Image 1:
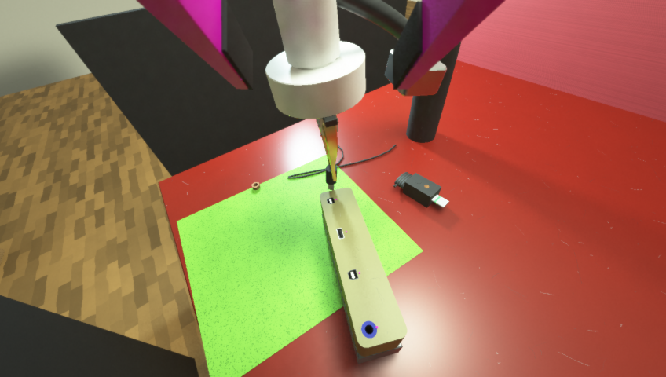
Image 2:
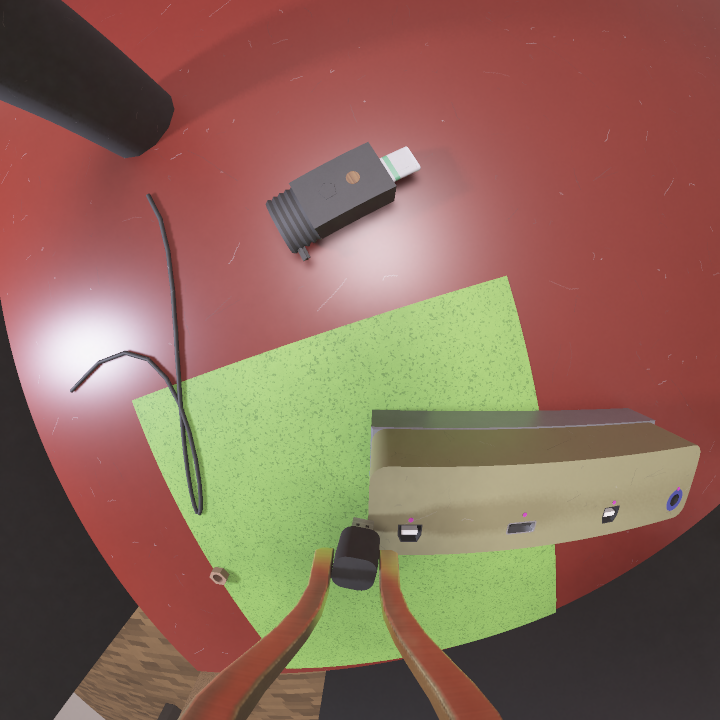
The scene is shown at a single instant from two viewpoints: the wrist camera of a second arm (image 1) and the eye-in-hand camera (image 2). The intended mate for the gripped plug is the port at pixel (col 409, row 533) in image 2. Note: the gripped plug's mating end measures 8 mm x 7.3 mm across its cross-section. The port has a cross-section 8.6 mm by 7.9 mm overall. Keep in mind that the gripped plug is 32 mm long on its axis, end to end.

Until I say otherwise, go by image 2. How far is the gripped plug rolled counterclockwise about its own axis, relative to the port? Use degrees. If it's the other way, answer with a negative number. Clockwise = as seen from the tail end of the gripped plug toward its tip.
-9

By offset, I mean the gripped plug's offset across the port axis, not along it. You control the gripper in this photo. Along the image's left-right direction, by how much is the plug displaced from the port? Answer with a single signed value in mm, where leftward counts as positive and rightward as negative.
+18.5 mm

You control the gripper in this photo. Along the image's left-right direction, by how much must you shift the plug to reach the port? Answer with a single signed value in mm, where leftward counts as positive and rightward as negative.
-18.5 mm

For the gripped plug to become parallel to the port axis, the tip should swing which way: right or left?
Left

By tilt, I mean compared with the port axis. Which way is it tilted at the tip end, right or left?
right

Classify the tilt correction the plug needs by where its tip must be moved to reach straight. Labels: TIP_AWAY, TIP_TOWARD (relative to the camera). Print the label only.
TIP_TOWARD

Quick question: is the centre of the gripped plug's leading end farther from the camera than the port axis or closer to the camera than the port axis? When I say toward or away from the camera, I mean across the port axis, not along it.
Closer
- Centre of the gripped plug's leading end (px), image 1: (330, 187)
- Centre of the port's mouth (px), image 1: (330, 200)
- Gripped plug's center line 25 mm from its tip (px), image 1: (331, 172)
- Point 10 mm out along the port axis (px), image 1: (330, 195)
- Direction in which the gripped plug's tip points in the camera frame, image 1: [-0.02, 0.71, 0.70]
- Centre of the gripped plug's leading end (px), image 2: (362, 526)
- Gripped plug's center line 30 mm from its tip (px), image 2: (354, 570)
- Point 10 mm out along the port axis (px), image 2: (411, 548)
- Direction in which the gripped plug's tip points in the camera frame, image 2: [0.08, -0.03, 1.00]
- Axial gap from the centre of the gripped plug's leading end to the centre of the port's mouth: 2.4 mm
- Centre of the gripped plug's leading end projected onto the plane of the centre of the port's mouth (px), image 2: (362, 523)
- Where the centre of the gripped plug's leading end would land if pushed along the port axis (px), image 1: (330, 189)

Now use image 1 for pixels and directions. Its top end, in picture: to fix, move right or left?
left

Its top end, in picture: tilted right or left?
right
